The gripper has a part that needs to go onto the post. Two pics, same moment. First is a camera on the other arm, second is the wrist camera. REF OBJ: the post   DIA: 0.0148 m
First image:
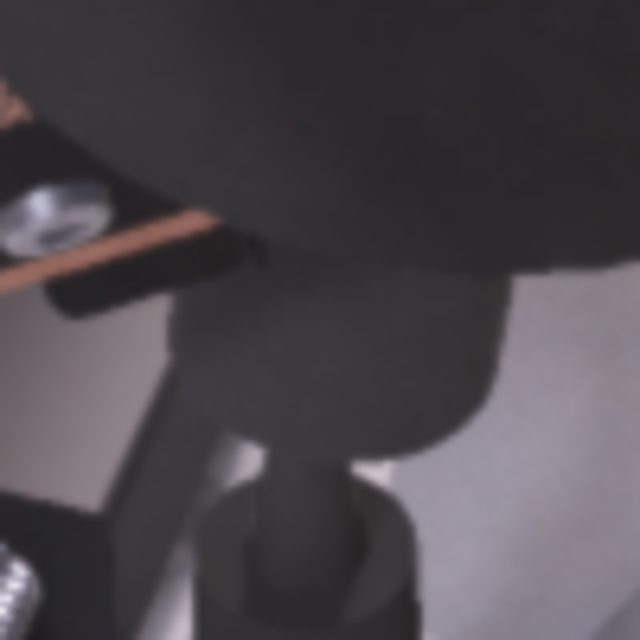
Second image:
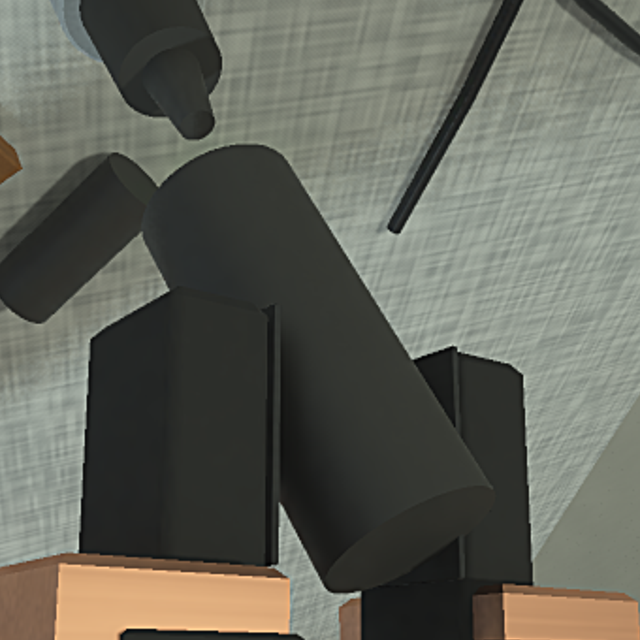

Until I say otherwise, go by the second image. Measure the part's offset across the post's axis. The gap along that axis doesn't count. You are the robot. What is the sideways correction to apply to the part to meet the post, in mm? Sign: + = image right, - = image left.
+2.0 mm
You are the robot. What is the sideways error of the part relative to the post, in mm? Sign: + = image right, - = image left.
-2.0 mm
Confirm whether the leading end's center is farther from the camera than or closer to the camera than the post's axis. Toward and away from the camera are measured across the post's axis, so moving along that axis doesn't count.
farther
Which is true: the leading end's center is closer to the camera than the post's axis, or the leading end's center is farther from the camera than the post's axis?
farther
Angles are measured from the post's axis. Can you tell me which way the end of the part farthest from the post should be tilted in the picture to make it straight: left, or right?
Left
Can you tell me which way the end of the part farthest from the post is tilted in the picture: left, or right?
Right
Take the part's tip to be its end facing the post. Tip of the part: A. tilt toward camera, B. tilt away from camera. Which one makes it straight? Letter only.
B
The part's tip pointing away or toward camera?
toward
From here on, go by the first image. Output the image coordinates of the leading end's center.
[333, 346]
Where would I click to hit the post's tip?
[306, 431]
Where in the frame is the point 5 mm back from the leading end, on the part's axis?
[343, 283]
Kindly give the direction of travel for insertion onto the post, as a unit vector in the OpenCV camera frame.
[-0.07, 0.77, 0.64]
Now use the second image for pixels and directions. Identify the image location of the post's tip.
[197, 125]
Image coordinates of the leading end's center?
[217, 204]
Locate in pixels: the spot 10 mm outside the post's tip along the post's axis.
[226, 182]
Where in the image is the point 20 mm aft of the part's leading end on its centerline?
[292, 336]
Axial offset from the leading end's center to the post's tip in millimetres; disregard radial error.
10.1 mm
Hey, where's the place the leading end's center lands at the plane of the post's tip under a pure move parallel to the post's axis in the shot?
[189, 147]
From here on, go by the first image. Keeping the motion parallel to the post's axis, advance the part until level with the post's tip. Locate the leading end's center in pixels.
[332, 467]
